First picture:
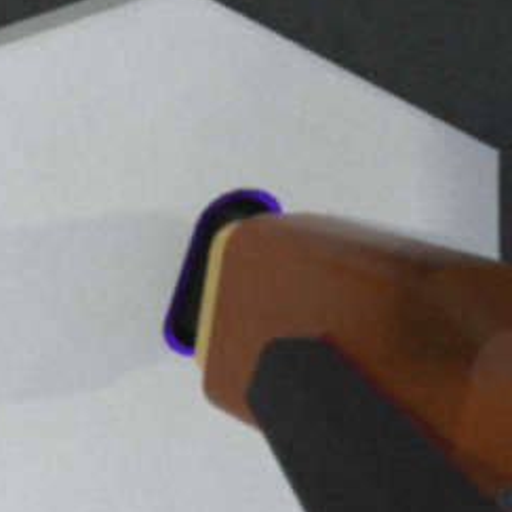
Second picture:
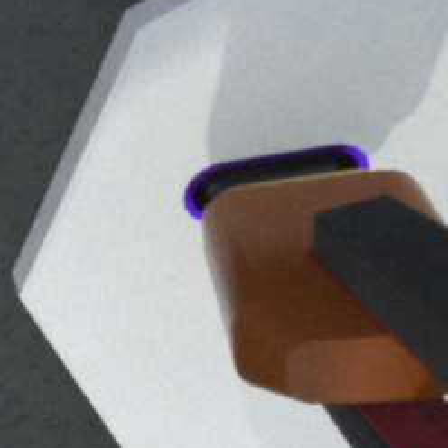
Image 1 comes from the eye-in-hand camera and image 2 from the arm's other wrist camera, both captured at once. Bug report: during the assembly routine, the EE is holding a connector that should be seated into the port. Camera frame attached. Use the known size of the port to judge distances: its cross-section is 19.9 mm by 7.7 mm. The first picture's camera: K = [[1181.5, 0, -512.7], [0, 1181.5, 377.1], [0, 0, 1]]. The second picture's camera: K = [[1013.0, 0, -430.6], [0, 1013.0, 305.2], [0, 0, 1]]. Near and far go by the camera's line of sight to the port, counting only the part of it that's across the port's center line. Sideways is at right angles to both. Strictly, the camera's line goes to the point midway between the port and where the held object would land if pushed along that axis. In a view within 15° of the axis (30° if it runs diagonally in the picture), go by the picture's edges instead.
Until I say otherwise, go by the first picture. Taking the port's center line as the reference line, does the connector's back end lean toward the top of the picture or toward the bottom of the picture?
up
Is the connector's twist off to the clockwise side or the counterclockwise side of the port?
counterclockwise
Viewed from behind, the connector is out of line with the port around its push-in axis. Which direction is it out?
Counterclockwise
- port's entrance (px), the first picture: (221, 275)
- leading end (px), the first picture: (231, 299)
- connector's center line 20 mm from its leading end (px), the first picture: (352, 348)
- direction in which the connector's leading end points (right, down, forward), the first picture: [-0.02, -0.31, 0.95]
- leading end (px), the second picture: (296, 200)
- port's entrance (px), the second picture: (273, 184)
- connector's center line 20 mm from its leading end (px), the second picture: (330, 276)
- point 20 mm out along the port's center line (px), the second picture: (335, 264)
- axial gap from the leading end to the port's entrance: 4.2 mm
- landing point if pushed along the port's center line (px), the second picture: (284, 185)
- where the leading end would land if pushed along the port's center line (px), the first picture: (214, 285)
